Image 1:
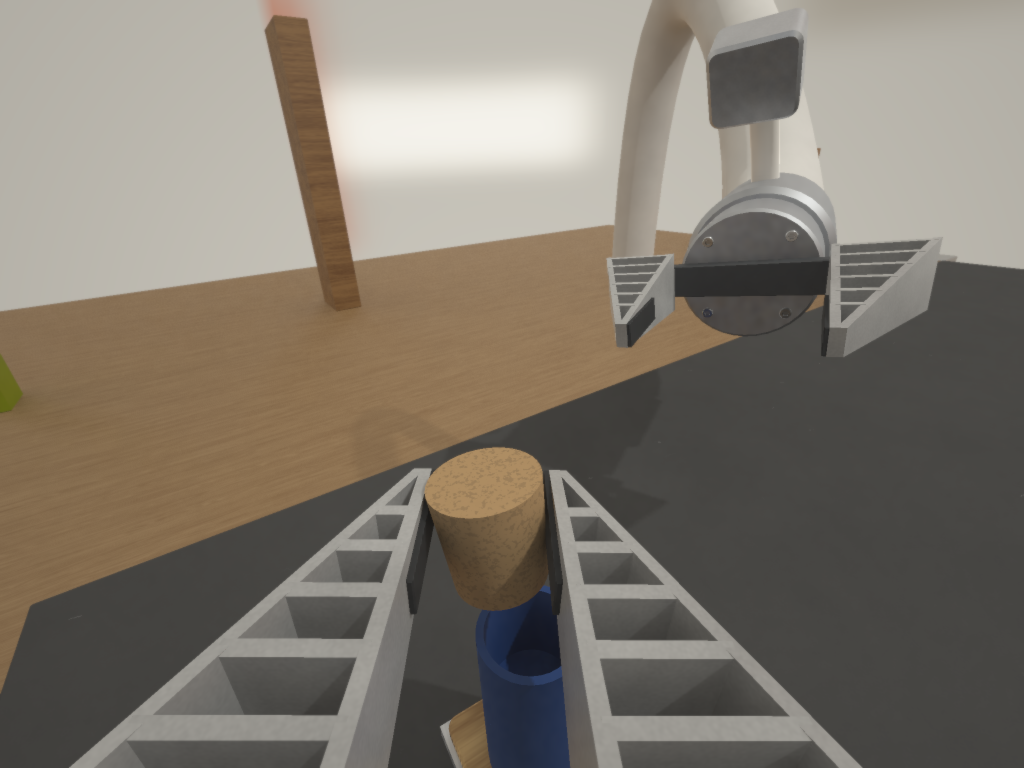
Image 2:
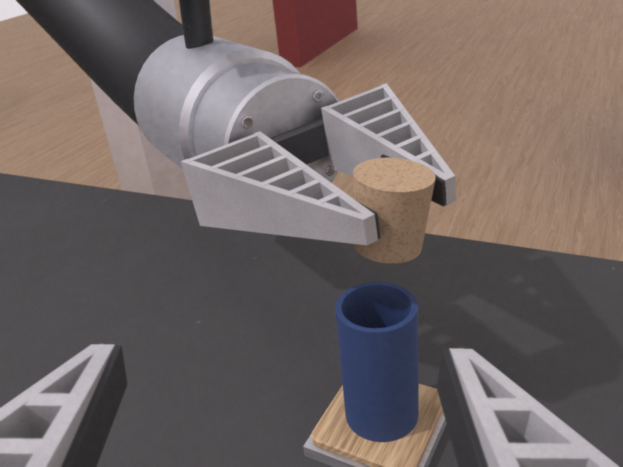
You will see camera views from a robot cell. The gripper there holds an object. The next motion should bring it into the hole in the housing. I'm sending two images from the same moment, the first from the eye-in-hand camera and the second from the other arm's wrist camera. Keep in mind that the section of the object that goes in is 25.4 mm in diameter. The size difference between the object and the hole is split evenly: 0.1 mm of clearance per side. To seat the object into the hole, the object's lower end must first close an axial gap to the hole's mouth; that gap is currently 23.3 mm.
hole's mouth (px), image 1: [530, 629]
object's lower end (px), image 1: [501, 570]
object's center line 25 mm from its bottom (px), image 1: [485, 487]
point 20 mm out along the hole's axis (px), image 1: [528, 576]
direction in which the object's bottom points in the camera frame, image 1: [0.14, 0.91, 0.39]
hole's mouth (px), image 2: [376, 305]
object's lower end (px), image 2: [387, 244]
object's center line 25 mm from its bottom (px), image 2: [393, 180]
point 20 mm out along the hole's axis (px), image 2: [373, 260]
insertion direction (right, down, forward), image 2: [0.10, 0.86, 0.51]
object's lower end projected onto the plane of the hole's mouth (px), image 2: [389, 297]
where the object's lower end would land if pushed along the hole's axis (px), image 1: [505, 632]

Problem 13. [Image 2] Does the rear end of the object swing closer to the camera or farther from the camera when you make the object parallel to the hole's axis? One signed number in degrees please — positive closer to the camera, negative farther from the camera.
1.0

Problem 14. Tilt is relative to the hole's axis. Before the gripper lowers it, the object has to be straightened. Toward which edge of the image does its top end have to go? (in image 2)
Left

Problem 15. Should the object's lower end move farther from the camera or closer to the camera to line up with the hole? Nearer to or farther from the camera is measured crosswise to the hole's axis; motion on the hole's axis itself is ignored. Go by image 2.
closer

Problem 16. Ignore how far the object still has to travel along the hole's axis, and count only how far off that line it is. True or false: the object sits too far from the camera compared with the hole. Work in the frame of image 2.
True
